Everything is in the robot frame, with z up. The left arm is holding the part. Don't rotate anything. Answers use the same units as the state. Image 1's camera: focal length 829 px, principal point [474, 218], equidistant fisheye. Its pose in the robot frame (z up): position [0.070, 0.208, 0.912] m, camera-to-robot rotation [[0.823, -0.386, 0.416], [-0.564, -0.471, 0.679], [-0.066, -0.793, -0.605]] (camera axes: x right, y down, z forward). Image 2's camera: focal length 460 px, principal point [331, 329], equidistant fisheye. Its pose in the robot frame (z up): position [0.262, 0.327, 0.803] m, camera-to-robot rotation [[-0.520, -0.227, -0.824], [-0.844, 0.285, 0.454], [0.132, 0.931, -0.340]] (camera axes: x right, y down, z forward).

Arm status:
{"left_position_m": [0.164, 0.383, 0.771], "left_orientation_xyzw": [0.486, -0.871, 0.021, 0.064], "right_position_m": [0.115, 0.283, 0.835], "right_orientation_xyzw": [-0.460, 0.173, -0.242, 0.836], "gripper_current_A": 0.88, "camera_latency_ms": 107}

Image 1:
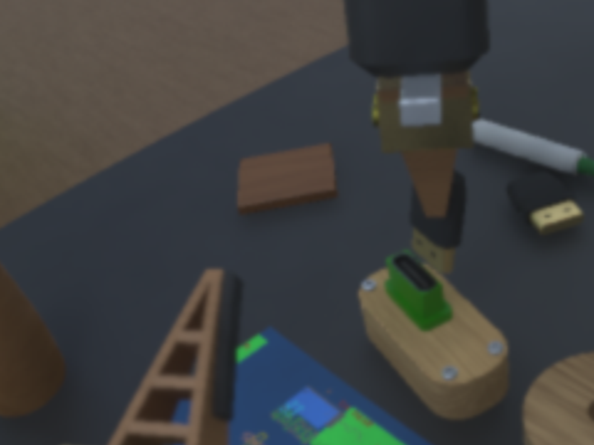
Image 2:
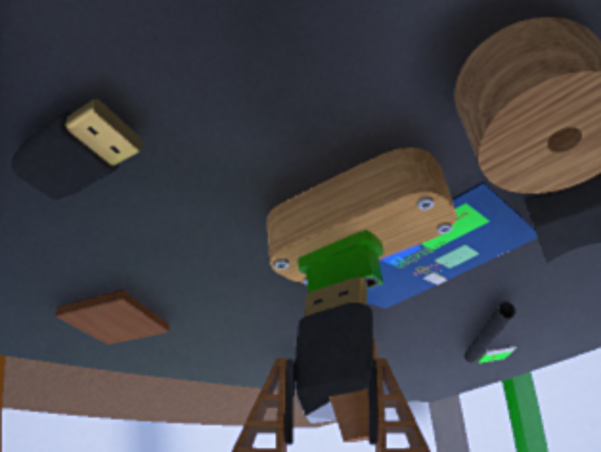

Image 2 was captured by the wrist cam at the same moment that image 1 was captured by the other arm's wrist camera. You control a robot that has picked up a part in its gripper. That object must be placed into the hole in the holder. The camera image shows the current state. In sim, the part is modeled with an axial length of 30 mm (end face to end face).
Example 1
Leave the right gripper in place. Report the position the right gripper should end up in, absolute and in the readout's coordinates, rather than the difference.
[0.115, 0.283, 0.835]
